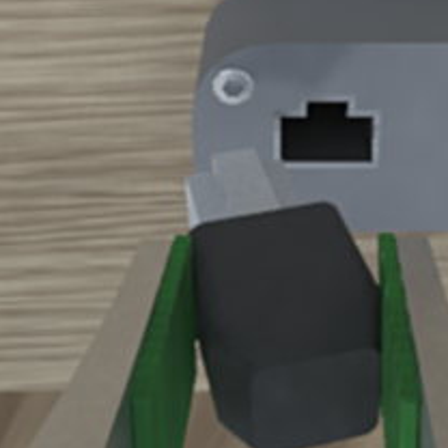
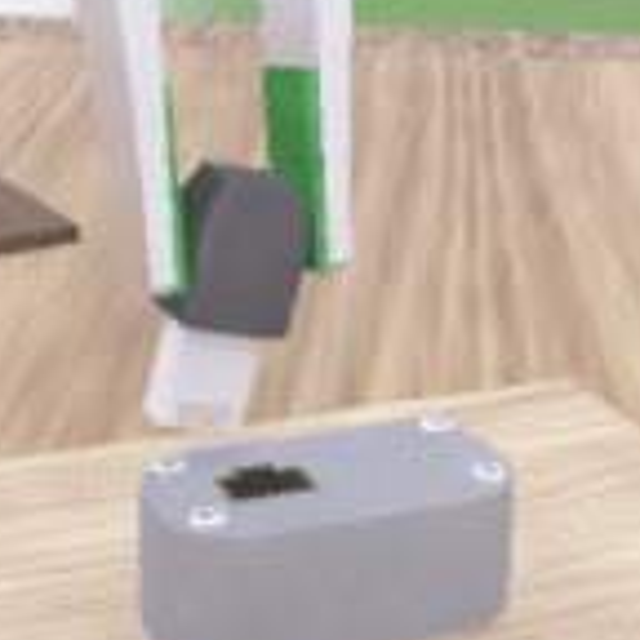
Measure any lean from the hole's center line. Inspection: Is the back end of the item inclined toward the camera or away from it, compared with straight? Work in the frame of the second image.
The back end is inclined 6° away from the camera.
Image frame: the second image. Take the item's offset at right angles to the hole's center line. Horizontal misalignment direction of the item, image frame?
left
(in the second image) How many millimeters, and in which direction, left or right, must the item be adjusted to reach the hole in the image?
10.6 mm, right
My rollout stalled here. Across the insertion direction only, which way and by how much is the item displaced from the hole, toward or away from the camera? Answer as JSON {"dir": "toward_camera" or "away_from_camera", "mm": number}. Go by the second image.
{"dir": "toward_camera", "mm": 3.9}
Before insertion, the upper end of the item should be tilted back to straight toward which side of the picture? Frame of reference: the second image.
Left
